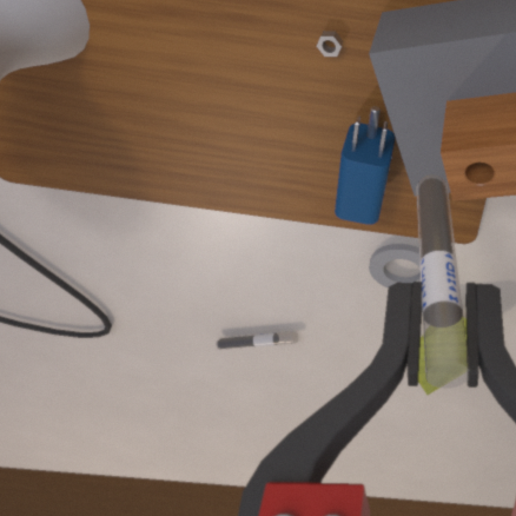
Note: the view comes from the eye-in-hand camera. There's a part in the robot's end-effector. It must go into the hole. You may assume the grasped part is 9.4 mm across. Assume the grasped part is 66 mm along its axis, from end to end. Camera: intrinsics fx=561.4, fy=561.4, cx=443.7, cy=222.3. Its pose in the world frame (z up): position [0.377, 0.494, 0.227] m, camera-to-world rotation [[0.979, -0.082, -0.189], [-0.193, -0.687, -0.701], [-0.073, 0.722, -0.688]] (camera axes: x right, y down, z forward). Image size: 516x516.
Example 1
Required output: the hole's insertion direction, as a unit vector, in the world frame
[0.00, 0.00, -1.00]

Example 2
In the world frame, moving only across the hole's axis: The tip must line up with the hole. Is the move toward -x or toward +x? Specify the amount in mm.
+x, 9.1 mm

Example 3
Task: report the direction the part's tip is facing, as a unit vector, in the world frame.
[-0.16, -0.07, -0.98]

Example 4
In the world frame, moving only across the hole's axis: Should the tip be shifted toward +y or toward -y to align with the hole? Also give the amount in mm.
-y, 29.0 mm

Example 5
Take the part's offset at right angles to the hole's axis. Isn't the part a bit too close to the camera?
Yes

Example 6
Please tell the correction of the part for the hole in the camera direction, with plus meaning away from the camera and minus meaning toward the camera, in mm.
+26.1 mm

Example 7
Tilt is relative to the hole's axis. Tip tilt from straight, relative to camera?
6° away from the camera.

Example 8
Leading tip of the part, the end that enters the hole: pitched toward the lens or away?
Away

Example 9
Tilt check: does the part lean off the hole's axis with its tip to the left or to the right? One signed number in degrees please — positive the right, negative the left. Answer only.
-8

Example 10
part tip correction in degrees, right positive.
8

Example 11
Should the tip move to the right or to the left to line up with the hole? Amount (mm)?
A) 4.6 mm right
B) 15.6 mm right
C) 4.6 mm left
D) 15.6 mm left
B

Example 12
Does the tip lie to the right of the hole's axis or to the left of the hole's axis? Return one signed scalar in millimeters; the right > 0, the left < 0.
-15.6
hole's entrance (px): (479, 174)
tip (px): (431, 186)
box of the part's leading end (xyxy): [417, 174, 445, 197]
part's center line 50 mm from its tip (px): (442, 315)
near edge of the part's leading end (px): (432, 174)
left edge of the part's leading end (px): (417, 186)
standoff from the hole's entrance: 36.8 mm
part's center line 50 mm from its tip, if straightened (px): (413, 328)
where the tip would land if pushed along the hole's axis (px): (441, 113)
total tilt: 10 degrees
